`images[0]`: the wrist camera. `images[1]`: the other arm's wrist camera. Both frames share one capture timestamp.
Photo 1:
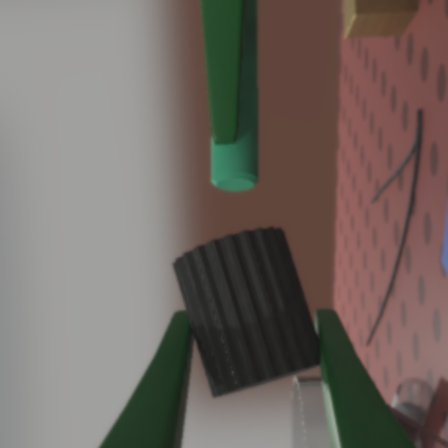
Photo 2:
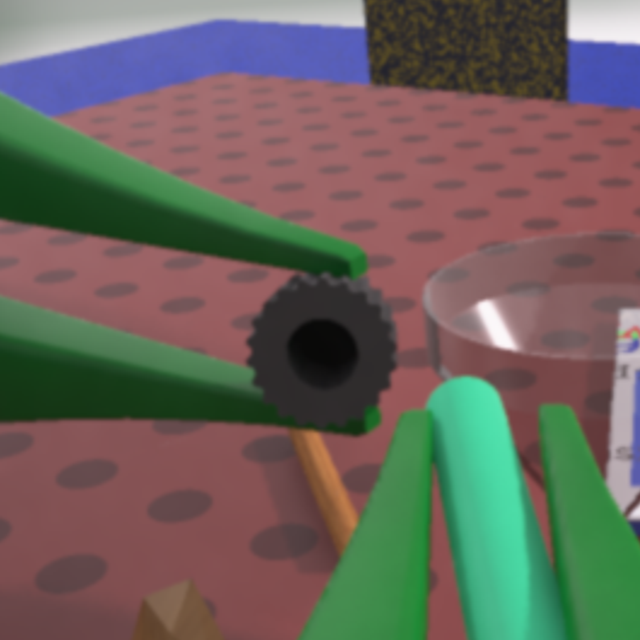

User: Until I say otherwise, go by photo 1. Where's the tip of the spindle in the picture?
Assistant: (235, 184)
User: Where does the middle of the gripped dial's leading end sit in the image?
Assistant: (228, 248)
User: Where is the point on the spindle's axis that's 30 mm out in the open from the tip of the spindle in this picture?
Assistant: (235, 342)
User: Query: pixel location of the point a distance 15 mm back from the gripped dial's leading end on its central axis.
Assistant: (254, 334)
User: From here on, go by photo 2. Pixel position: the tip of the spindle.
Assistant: (462, 408)
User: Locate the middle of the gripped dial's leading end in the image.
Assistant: (322, 354)
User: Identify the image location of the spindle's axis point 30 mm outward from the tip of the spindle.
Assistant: (438, 307)
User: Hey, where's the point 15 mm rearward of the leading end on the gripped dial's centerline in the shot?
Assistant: (327, 338)
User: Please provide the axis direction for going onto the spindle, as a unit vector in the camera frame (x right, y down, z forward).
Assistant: [0.13, 0.49, -0.86]
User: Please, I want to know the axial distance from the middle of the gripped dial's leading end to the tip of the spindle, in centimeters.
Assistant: 1.6
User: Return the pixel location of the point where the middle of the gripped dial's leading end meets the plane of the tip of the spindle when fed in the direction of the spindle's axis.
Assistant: (323, 414)
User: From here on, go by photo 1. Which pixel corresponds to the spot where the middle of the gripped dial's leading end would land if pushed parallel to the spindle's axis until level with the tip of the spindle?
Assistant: (227, 153)
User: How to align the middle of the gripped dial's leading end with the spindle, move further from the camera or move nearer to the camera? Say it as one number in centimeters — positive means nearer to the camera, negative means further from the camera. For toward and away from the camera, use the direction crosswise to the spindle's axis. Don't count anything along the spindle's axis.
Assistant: -1.6
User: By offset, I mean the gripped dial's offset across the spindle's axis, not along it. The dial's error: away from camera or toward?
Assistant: Toward the camera.
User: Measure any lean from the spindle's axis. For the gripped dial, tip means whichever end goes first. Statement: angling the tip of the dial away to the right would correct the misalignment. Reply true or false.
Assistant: true
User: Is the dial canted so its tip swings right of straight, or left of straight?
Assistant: Left
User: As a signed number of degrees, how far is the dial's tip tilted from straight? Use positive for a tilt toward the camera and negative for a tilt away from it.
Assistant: +2°
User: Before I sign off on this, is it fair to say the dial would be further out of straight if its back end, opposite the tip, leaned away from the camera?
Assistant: Yes
